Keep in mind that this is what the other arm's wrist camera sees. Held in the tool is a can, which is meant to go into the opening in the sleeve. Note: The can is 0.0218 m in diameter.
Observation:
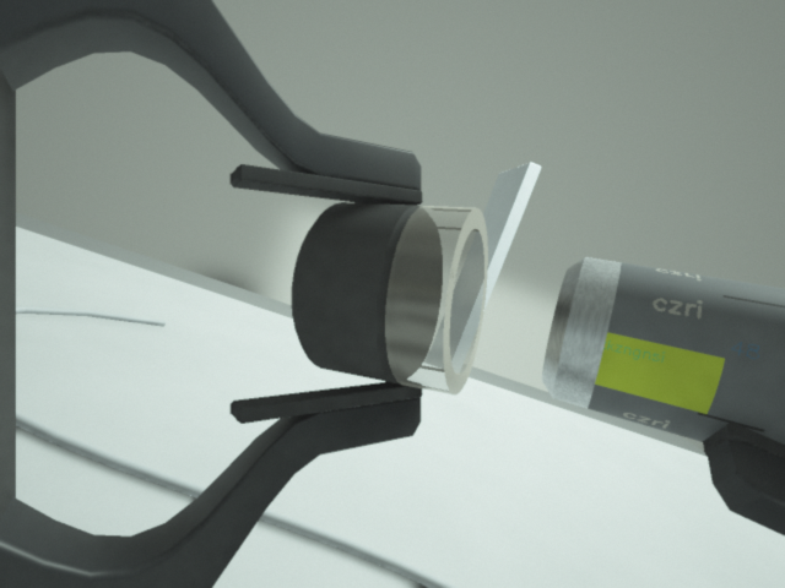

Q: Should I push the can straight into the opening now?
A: Not yet. Swing the can's back end 5.6 deg up in the image and 2.8 deg farther from the camera, pivoting on its leading end. Move the can 2 mm up in the image and 3 mm closer to the camera. Then slide it straight in.

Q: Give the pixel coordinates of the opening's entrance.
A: [469, 302]

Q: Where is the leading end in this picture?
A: [555, 324]

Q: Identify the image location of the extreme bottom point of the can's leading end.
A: [543, 380]

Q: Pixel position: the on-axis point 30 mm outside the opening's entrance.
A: [694, 329]

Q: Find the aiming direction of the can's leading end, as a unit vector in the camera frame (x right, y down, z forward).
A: [-0.89, -0.21, 0.41]

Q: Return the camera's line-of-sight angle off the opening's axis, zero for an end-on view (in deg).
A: 78.5

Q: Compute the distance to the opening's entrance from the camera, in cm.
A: 7.1 cm

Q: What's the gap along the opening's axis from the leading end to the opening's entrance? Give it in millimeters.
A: 13 mm

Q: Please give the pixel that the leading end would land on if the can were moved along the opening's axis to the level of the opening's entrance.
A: [472, 314]
